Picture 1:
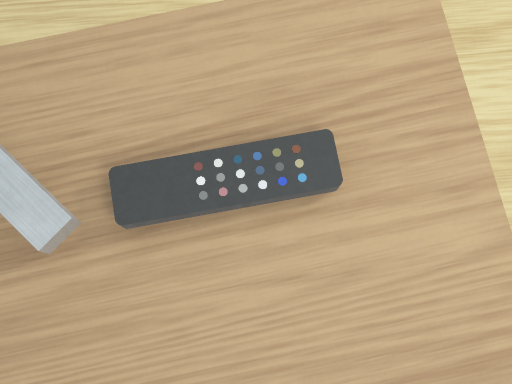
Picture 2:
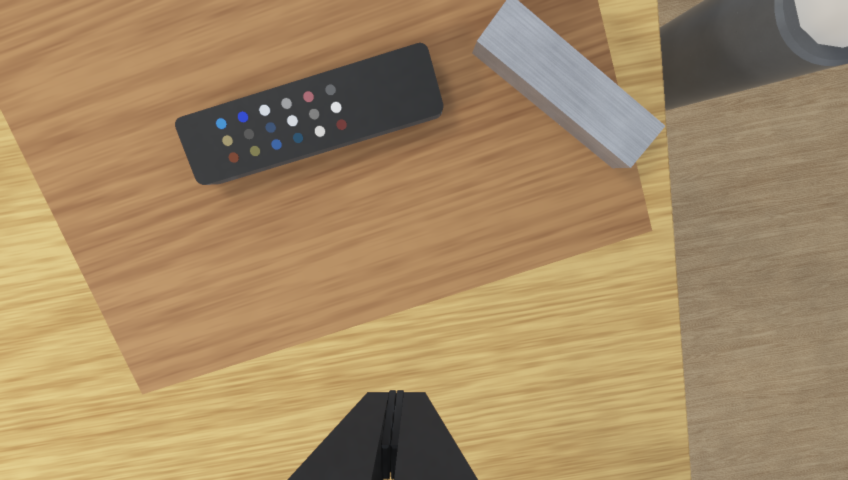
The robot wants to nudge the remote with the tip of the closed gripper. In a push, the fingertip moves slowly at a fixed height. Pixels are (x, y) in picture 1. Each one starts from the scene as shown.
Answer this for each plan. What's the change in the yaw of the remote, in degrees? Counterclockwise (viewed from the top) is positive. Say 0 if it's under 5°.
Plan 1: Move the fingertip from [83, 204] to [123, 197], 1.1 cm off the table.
0
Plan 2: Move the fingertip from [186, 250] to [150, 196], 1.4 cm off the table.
-14
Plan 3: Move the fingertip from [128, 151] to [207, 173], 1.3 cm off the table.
13
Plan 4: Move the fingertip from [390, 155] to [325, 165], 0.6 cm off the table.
0
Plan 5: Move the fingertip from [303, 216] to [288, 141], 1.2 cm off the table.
28
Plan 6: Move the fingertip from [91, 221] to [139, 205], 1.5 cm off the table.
0
